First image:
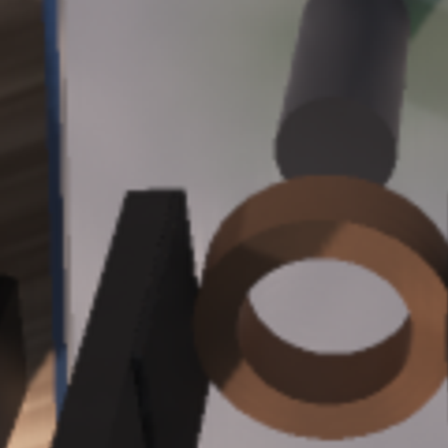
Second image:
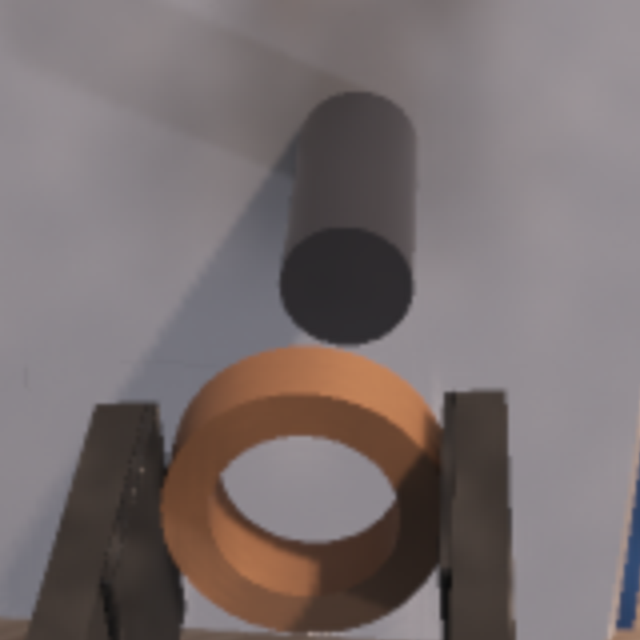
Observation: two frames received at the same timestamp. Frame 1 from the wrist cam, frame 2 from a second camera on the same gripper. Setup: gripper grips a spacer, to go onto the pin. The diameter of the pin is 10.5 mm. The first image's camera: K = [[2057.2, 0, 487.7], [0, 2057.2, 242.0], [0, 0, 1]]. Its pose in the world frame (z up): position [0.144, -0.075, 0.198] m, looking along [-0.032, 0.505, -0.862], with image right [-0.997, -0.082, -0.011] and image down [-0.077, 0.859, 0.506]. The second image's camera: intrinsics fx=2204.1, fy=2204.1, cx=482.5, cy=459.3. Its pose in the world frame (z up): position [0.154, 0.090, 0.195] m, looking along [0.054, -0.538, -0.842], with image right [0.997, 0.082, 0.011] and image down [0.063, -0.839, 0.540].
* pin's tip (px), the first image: (335, 152)
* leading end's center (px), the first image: (331, 283)
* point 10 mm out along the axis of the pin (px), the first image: (326, 210)
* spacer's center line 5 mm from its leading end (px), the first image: (326, 320)
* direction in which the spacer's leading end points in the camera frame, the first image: [0.00, -0.52, 0.85]
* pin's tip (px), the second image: (346, 287)
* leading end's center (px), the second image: (311, 465)
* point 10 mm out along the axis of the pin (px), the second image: (340, 351)
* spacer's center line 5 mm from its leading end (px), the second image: (306, 504)
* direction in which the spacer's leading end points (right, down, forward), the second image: [0.00, -0.52, 0.85]
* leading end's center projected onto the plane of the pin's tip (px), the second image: (327, 302)
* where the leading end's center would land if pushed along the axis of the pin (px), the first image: (352, 138)

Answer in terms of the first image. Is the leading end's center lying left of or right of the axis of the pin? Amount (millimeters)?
right, 1 mm

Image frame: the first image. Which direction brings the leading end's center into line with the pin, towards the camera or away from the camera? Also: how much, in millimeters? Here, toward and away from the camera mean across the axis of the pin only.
away, 2 mm

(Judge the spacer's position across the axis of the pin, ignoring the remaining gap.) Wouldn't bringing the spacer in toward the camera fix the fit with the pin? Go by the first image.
No
